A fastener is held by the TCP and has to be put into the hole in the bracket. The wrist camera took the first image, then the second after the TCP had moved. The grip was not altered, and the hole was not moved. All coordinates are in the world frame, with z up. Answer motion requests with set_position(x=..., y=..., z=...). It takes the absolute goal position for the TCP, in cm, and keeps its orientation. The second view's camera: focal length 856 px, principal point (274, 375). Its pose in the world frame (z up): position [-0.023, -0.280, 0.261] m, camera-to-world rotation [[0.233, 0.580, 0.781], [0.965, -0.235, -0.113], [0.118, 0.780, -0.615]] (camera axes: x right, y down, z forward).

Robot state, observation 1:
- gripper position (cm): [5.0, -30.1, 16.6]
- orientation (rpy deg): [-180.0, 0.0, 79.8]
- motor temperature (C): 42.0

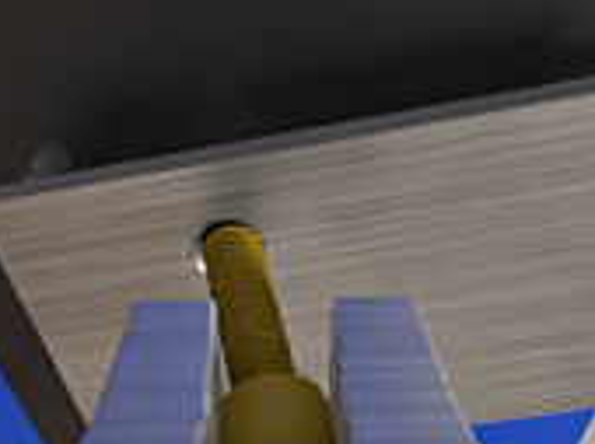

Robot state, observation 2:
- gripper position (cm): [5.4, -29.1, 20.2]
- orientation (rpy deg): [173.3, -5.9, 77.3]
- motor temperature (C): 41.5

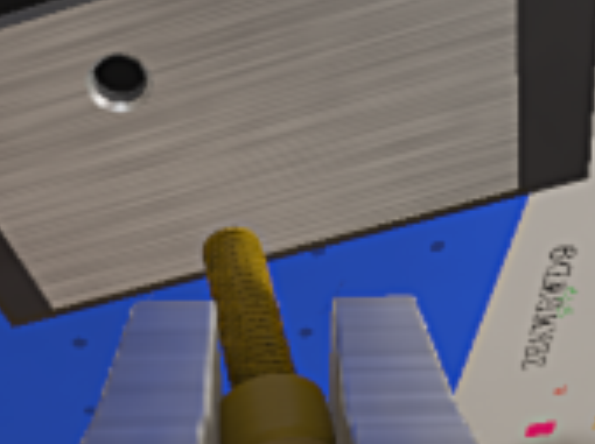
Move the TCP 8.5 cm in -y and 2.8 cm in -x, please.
set_position(x=2.6, y=-37.6, z=20.2)
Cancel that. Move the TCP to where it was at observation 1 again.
set_position(x=5.0, y=-30.1, z=16.6)
